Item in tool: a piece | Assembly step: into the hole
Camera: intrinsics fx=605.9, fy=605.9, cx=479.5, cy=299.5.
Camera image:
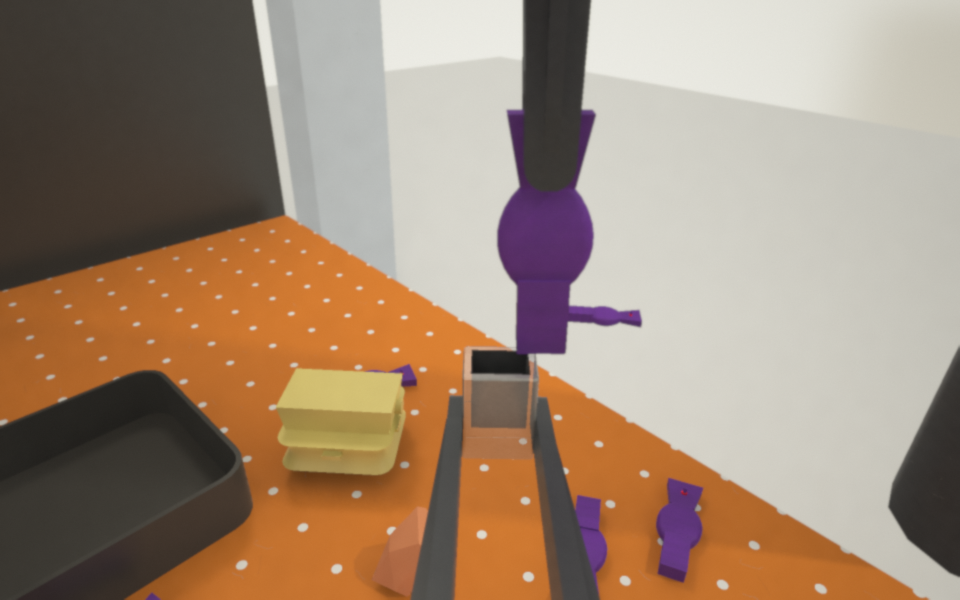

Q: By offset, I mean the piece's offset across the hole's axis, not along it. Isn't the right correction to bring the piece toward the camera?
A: Yes
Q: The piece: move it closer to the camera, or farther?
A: Closer
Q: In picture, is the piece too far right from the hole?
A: Yes
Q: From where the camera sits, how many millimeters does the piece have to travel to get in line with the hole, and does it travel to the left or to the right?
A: 9.1 mm, to the left
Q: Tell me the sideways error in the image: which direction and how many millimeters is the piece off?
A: Right, 9.1 mm
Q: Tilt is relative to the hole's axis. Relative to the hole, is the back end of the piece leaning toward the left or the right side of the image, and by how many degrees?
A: Toward the left side, 2 degrees
